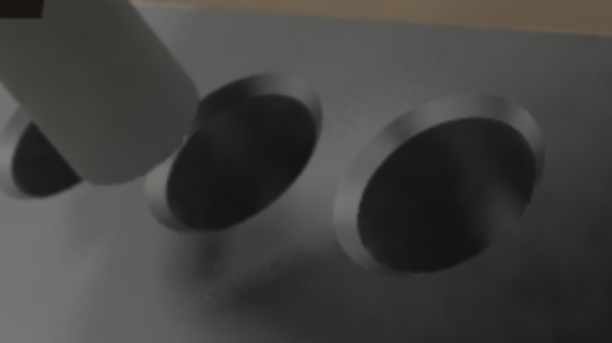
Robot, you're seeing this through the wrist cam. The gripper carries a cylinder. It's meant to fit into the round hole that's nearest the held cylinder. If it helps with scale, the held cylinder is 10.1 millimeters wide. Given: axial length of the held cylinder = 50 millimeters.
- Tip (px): (139, 132)
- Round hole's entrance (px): (231, 151)
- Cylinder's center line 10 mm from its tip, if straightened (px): (59, 35)
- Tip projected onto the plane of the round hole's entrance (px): (186, 189)
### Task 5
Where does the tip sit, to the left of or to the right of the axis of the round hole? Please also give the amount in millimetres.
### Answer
Left, 4.2 mm
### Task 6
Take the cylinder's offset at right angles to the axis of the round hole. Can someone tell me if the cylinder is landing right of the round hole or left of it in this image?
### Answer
It's landing left of it.
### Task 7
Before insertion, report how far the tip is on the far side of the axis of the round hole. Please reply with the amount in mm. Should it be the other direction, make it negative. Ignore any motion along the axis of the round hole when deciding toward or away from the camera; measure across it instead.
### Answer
-0.1
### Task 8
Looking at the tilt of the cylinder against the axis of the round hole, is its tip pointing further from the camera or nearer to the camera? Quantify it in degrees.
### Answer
Nearer, 2°
